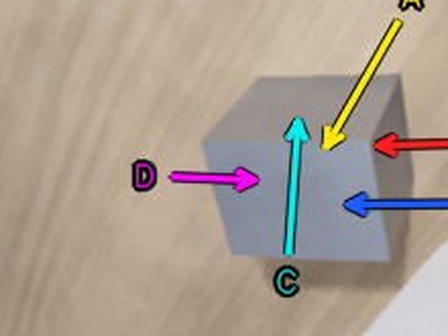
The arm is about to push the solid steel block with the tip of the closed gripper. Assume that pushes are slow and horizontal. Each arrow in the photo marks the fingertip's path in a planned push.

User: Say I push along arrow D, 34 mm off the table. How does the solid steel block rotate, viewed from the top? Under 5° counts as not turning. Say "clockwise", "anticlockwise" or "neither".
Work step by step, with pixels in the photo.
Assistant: The push goes from (173, 176) to (254, 180).
In the photo, it goes mostly right.
The center of mass is at (317, 162). Projected to the push's height, it's at (307, 180).
The push's line passes through the center of mass.
Pushing right, through the center of mass, slides it with almost no turn.
Answer: neither
